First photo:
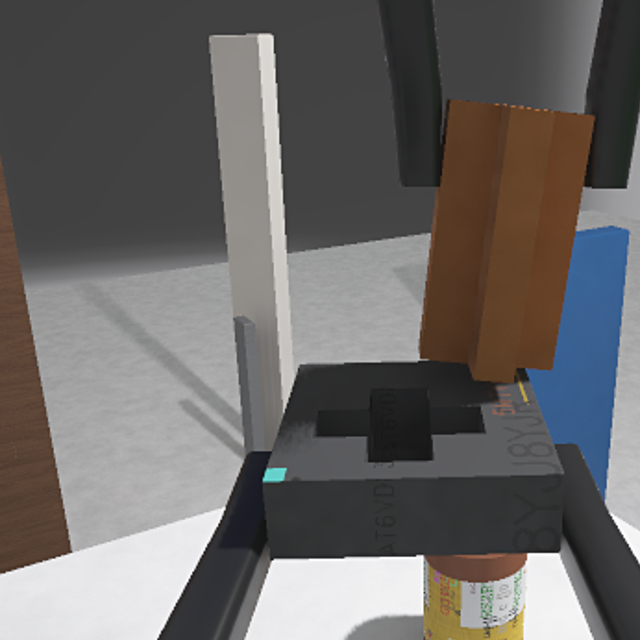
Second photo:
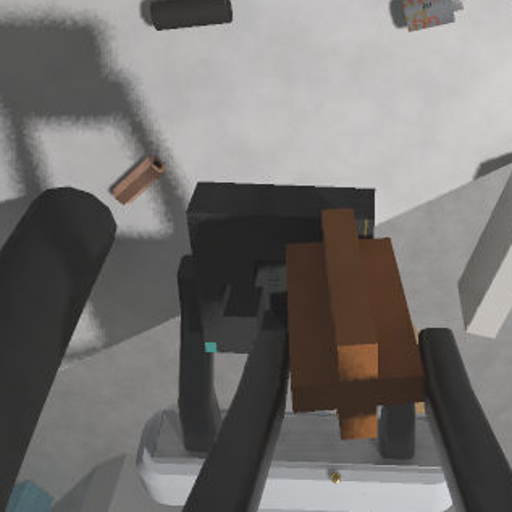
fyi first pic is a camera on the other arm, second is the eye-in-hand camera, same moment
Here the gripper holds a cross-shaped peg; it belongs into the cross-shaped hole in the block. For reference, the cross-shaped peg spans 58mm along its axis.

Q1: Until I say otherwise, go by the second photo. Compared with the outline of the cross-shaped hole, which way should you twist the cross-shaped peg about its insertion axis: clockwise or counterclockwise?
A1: Twist it clockwise.

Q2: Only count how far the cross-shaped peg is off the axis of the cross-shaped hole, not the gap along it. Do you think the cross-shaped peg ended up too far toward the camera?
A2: Yes

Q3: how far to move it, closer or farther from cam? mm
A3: farther, 27.0 mm

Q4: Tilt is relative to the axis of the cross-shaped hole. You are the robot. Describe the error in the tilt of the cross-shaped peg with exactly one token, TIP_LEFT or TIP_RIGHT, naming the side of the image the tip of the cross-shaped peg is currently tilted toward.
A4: TIP_LEFT

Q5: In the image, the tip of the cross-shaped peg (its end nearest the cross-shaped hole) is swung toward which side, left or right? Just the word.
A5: left

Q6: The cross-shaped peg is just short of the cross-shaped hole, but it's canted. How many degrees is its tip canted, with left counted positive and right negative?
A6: +7°

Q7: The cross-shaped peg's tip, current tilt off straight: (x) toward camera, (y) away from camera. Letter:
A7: y

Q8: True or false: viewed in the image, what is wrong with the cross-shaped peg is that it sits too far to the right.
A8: True
